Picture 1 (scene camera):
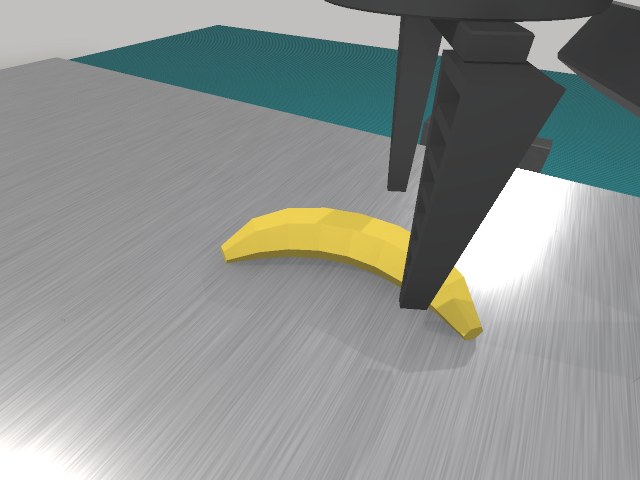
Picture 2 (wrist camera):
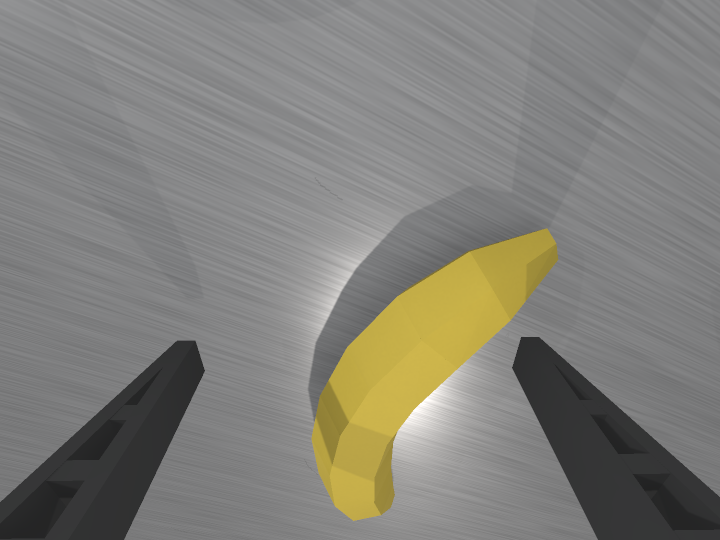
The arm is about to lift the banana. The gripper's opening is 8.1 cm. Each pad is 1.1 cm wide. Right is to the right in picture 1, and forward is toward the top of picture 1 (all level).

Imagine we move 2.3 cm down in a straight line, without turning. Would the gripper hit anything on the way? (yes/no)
yes
